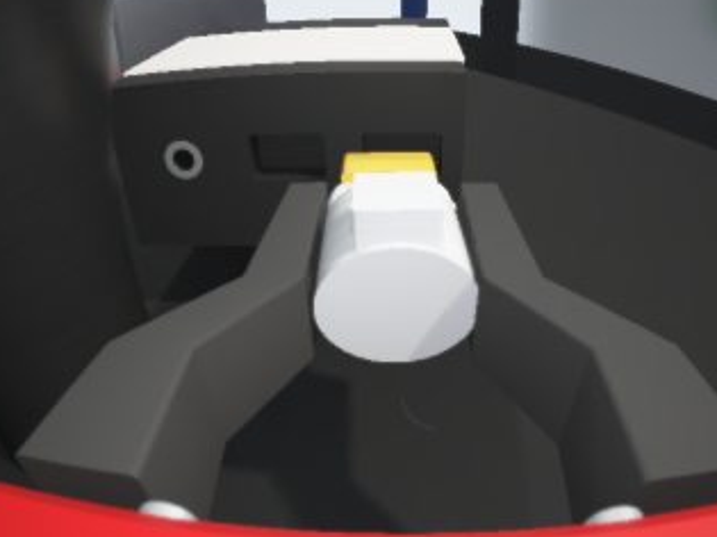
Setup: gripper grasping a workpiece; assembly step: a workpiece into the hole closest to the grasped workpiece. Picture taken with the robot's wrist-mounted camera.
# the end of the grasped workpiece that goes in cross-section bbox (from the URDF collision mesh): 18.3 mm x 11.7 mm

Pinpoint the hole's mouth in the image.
(402, 156)
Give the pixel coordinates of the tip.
(387, 176)
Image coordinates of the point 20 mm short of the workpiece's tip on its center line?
(391, 221)
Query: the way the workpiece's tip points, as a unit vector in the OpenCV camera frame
[0.00, -0.54, 0.84]
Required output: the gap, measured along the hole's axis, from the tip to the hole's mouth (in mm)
14.1
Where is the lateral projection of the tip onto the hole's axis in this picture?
(401, 182)
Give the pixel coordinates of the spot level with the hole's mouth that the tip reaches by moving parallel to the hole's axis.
(390, 151)
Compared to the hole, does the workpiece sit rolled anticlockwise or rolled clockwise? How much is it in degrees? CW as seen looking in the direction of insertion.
0°
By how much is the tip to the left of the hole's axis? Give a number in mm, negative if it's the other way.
3.0
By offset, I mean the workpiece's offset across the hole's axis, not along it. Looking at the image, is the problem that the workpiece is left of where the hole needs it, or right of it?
It's left of it.
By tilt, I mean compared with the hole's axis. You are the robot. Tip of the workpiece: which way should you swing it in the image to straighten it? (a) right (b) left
a
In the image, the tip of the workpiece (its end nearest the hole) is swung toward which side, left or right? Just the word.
left
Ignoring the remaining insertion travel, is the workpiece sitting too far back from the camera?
No.
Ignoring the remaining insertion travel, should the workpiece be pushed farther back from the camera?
Yes.
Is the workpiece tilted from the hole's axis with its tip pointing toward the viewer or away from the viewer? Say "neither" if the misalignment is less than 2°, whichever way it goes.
neither
